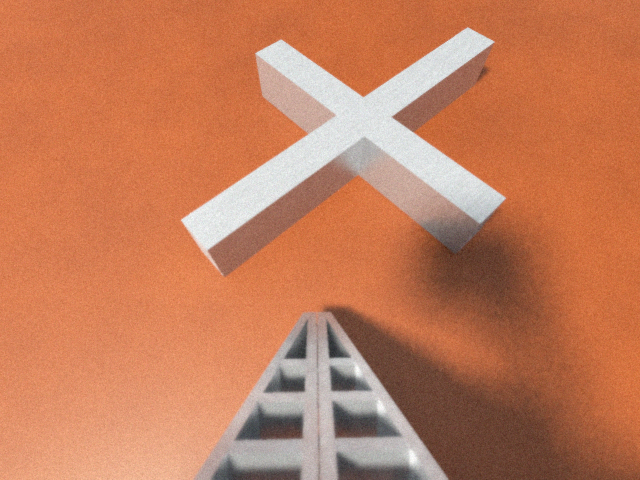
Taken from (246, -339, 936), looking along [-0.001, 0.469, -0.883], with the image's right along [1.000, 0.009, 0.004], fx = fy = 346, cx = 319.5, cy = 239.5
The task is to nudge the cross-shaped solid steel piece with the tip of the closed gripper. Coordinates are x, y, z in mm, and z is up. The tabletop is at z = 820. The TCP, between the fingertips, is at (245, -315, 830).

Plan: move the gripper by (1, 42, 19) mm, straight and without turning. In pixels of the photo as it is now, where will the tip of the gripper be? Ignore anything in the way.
(323, 183)

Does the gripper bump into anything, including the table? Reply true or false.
false

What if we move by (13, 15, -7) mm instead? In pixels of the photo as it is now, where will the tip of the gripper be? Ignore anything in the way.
(356, 292)

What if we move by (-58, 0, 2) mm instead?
(123, 329)
